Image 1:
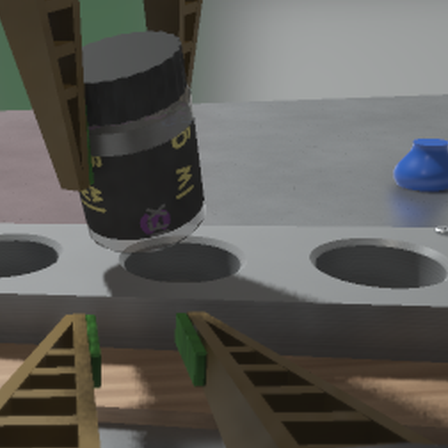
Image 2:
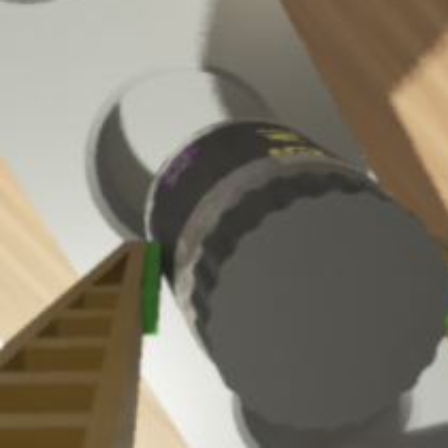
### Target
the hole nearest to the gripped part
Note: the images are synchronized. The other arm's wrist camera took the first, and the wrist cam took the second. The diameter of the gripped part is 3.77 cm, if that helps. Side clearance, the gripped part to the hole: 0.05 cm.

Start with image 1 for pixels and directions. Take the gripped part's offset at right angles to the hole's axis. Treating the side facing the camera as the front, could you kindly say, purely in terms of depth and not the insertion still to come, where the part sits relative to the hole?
In front of it

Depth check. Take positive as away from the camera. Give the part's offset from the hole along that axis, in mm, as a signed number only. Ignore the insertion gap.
-6.6

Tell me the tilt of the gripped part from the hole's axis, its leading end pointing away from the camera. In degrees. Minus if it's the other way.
12.6

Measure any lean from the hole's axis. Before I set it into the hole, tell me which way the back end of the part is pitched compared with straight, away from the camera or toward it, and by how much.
Toward the camera by 12.6°

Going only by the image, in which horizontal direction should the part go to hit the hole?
Rightward

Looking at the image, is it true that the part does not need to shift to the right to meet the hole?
No

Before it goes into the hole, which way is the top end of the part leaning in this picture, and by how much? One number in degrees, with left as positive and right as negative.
8.6°

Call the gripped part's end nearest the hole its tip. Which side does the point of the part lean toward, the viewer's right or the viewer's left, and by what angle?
The viewer's right, 8.6°
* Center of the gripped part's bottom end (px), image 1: (146, 223)
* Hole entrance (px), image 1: (181, 257)
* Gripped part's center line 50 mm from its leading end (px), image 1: (119, 72)
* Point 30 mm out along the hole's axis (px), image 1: (184, 169)
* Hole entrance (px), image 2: (184, 165)
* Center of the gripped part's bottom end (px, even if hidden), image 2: (239, 212)
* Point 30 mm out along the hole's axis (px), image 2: (170, 201)
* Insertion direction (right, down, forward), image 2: [0.09, -0.31, 0.95]
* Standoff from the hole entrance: 14.3 mm
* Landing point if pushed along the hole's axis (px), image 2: (241, 194)
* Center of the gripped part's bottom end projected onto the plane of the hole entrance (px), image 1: (146, 265)

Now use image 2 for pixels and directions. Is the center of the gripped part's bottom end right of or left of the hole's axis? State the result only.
Right
